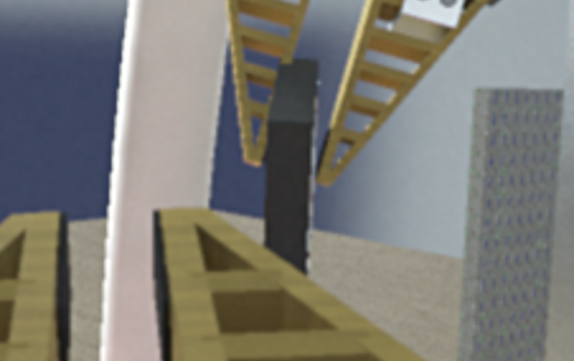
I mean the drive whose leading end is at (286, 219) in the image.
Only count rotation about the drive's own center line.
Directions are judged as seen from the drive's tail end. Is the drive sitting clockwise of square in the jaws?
yes
